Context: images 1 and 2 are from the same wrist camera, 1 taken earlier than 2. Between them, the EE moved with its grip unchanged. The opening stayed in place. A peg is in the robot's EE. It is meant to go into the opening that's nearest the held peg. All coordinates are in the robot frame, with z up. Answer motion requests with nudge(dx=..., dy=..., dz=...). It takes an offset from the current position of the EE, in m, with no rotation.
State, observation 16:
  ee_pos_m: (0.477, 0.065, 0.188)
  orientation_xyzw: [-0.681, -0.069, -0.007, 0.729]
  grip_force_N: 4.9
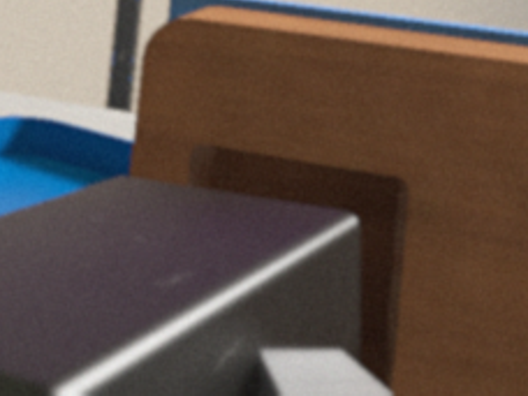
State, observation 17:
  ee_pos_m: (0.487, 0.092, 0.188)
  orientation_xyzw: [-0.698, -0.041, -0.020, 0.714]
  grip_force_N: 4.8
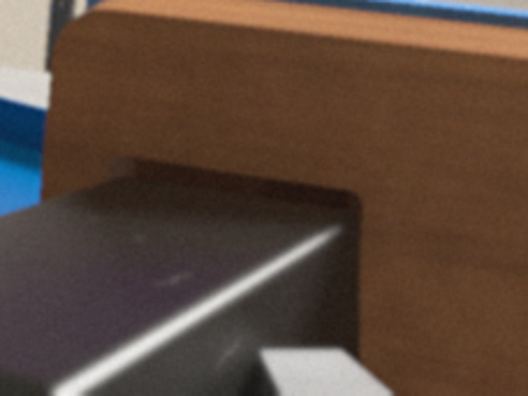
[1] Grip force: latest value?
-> 4.8 N
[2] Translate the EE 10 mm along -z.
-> nudge(dx=0.000, dy=0.000, dz=-0.010)
